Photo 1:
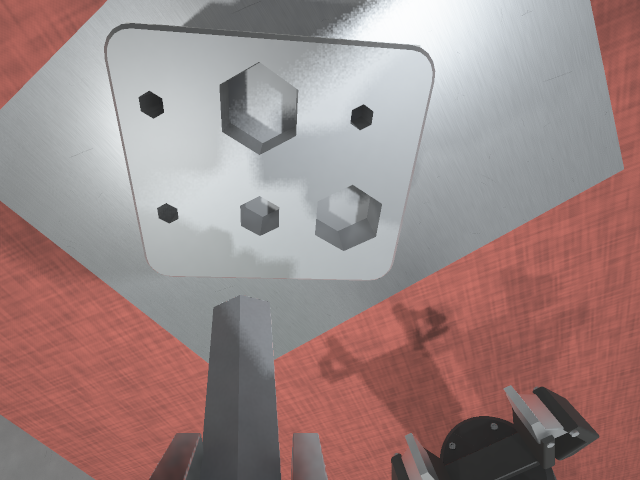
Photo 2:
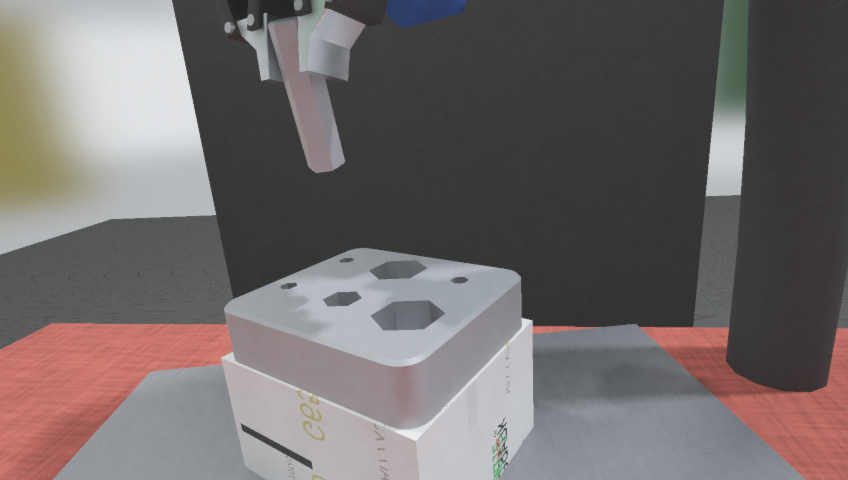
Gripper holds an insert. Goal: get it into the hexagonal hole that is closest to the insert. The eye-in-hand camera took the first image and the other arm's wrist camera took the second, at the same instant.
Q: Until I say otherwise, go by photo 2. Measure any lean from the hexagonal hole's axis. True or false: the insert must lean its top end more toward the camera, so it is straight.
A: False

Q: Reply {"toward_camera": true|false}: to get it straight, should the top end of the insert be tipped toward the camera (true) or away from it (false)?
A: {"toward_camera": false}

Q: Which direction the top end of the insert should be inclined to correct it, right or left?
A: It should be inclined to the right.

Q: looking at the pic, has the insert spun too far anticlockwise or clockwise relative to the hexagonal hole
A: anticlockwise

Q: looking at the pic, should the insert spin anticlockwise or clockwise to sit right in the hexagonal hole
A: clockwise

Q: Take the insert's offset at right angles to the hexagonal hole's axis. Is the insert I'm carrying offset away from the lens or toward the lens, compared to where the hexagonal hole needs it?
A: It's offset away from the lens.

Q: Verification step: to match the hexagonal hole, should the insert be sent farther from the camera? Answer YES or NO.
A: NO

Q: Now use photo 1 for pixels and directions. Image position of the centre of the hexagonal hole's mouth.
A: [259, 216]

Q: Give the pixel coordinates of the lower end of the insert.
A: [243, 310]

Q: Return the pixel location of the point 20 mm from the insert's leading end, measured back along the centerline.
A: [243, 378]

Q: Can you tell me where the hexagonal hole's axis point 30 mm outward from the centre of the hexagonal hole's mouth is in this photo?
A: [254, 248]

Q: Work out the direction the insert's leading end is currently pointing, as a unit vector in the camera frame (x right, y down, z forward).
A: [-0.13, -0.69, 0.71]

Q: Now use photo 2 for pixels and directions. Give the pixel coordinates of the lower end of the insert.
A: [327, 166]

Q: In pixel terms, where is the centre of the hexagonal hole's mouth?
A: [342, 298]

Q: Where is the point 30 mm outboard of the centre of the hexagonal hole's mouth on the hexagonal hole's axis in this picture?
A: [334, 243]

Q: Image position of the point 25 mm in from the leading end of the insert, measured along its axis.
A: [313, 115]

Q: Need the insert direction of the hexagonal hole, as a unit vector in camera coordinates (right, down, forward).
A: [0.08, 0.96, 0.28]

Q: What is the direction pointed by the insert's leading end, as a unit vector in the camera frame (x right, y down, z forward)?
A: [0.14, 0.84, 0.52]

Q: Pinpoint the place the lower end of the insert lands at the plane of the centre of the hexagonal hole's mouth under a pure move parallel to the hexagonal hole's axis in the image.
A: [344, 297]

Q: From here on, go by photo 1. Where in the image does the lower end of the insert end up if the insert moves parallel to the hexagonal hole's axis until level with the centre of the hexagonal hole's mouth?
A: [259, 213]

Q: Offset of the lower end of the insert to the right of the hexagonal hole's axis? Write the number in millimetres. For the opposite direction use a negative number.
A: -0.3
